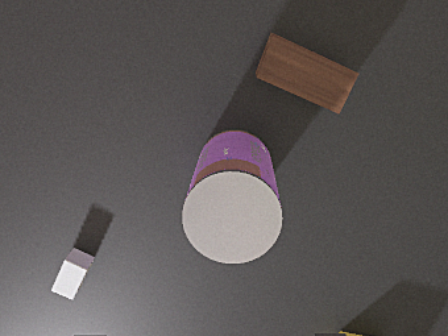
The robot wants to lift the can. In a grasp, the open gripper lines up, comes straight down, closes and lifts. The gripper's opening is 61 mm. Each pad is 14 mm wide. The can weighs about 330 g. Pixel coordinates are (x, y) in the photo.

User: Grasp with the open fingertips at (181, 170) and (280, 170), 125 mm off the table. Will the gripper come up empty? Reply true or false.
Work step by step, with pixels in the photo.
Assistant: Way in: clear.
Between the pads: nothing. They close 3 mm short of it.
Answer: true
